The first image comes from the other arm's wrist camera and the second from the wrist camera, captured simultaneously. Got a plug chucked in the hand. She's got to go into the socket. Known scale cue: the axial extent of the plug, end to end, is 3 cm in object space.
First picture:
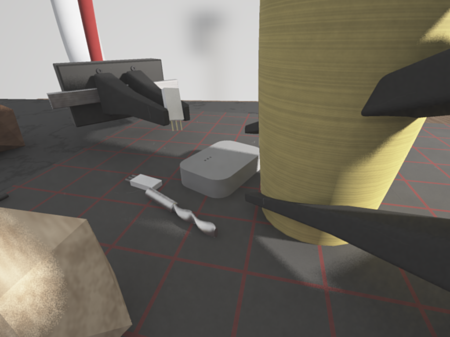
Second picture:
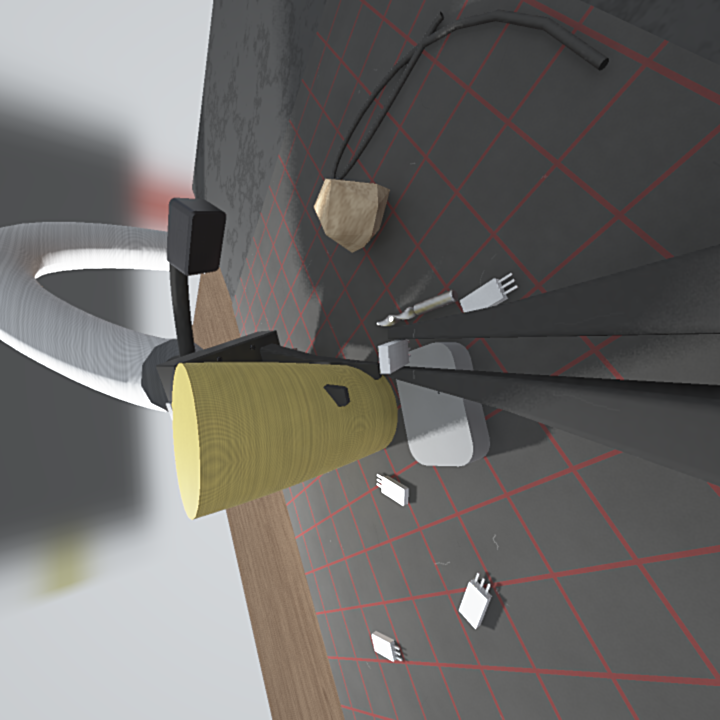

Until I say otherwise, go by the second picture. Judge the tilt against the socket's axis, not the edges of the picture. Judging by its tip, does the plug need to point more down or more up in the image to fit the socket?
down
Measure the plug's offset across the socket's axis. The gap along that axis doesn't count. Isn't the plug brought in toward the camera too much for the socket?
Yes
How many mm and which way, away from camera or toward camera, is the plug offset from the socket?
8 mm toward the camera.
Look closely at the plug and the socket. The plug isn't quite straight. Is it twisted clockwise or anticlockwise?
clockwise
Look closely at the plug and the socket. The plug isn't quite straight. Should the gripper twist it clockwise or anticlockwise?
anticlockwise
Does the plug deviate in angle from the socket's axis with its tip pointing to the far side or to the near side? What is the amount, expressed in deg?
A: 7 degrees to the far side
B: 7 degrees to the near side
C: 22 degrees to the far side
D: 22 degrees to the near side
C
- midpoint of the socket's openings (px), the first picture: [207, 158]
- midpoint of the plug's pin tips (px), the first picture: [177, 130]
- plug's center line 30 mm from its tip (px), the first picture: [170, 89]
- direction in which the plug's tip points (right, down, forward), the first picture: [0.15, 0.98, 0.09]
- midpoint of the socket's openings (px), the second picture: [437, 386]
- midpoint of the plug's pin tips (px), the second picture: [409, 348]
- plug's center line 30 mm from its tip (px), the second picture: [384, 359]
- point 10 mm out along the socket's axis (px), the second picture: [425, 388]
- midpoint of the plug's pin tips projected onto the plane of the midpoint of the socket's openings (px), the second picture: [445, 347]
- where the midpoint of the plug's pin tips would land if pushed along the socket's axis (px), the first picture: [181, 164]
